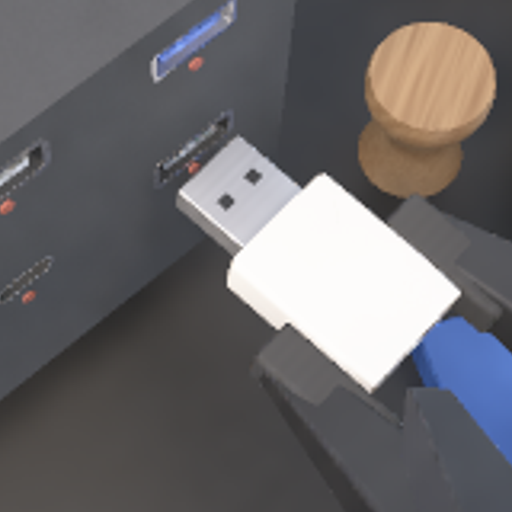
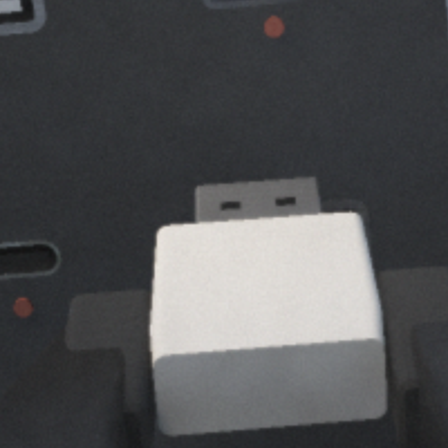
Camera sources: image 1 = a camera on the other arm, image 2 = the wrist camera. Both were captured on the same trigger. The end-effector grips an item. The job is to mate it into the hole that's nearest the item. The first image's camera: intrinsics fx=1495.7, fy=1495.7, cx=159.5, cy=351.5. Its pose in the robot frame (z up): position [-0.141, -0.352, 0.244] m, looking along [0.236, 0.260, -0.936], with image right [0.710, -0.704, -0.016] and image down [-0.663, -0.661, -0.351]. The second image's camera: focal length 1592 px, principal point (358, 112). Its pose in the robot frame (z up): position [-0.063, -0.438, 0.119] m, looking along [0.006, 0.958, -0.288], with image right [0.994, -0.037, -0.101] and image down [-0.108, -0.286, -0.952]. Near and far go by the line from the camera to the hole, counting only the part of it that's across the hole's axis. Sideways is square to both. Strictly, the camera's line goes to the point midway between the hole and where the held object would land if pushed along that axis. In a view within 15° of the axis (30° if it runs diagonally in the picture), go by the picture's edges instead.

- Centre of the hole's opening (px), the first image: (193, 149)
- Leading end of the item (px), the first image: (206, 169)
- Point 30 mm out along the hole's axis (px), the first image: (341, 299)
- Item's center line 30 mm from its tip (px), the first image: (376, 315)
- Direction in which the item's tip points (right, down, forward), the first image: [-0.73, -0.66, 0.18]
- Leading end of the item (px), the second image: (258, 201)
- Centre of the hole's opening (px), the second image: (299, 236)
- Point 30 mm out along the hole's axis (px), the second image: (274, 364)
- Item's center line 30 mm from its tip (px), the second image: (268, 348)
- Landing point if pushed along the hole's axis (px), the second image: (263, 181)
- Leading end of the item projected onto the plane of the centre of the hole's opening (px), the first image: (177, 139)

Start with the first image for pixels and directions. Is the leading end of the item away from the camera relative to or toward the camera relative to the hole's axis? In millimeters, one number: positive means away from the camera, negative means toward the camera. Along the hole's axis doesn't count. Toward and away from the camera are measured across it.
-7.1

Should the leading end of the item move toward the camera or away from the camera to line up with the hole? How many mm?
Away, 7.1 mm

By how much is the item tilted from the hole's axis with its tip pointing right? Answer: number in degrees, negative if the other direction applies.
-5

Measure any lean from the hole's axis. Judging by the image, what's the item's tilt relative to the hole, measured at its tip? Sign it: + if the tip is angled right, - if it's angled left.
-5°

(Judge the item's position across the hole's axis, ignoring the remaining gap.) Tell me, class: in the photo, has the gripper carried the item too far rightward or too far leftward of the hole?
It has carried it too far leftward.

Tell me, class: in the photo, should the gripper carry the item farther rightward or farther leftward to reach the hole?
It should carry it farther rightward.

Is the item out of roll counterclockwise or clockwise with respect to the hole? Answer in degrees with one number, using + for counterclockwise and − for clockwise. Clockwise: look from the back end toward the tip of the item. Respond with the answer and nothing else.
-3

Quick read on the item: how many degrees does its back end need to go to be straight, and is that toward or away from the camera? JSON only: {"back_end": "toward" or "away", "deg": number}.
{"back_end": "toward", "deg": 6}

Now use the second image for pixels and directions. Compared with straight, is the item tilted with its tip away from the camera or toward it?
It's tilted with its tip toward the camera.
